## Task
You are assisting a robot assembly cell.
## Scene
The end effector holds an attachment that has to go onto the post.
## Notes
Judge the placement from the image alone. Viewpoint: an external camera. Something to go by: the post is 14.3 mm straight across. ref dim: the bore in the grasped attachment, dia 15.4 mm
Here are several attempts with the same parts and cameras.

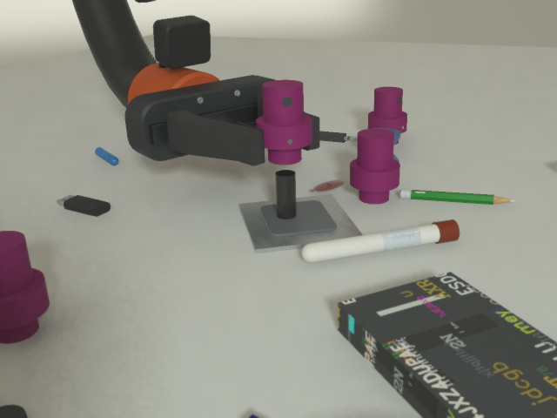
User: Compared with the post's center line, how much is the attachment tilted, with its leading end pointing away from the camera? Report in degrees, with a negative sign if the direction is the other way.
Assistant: 0
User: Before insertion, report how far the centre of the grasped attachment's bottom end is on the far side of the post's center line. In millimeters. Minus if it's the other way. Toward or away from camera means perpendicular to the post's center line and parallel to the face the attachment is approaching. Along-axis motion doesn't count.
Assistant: 0.0
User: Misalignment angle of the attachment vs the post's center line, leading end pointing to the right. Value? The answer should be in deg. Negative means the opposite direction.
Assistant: 0
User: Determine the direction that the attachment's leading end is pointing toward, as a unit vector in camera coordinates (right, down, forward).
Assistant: [0.03, 0.92, 0.38]

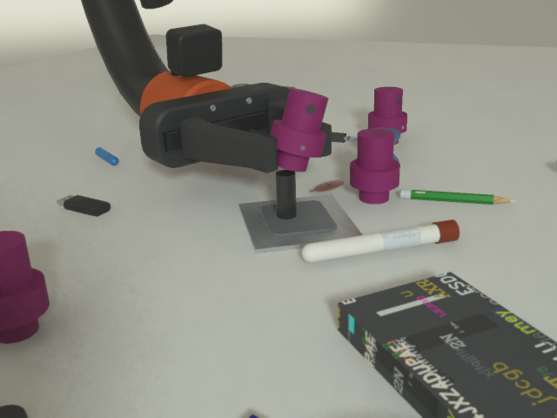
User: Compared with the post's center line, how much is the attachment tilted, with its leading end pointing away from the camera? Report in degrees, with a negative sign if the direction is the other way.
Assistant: -6
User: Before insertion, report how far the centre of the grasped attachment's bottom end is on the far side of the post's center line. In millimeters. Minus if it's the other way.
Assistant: 2.9
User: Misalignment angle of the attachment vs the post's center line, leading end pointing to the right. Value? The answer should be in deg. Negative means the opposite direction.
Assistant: -16
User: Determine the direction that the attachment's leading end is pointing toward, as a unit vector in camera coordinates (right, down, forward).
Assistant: [-0.24, 0.93, 0.27]
